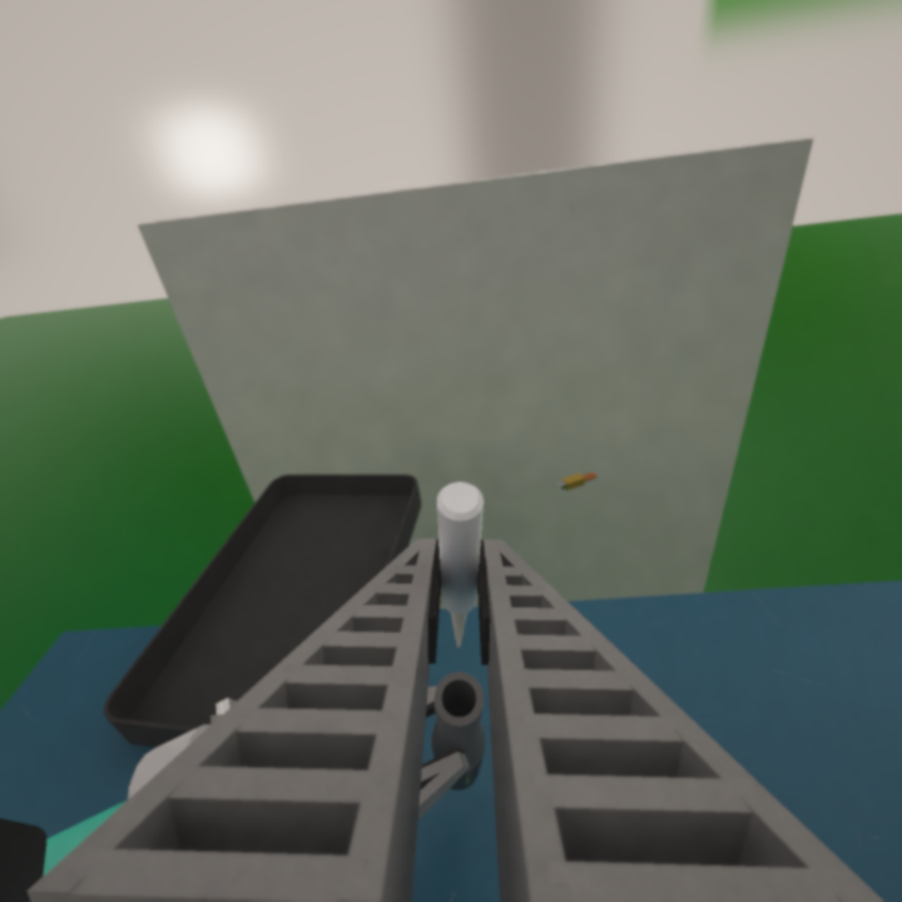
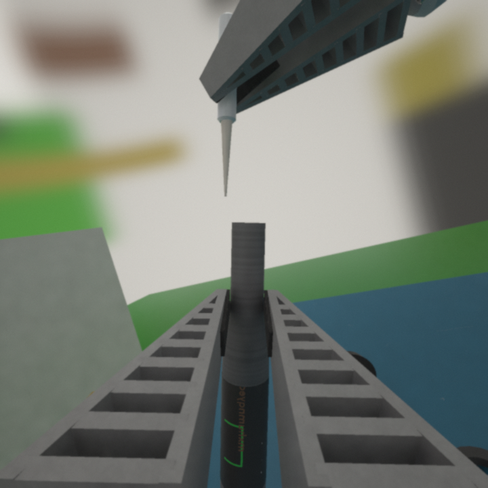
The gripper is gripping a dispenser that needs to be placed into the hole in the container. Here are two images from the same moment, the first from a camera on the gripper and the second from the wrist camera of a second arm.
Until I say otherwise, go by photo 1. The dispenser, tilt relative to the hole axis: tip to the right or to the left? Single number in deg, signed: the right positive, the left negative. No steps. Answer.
0
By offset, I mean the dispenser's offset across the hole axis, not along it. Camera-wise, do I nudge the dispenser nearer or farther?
nearer
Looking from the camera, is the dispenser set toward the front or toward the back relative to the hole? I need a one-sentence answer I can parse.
It is set toward the back.
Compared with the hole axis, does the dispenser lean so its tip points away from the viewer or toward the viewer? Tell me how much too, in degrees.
0°
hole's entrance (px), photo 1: [459, 698]
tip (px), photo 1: [458, 645]
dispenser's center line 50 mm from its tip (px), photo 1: [459, 568]
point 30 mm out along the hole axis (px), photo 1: [459, 667]
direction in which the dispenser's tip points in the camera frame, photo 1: [0.01, 0.65, 0.76]
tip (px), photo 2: [225, 196]
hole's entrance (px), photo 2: [248, 222]
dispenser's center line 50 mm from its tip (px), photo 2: [227, 83]
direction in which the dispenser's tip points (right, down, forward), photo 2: [-0.02, 1.00, 0.07]
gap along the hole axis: 12 mm
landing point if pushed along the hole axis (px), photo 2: [225, 222]
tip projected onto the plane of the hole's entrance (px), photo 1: [458, 658]
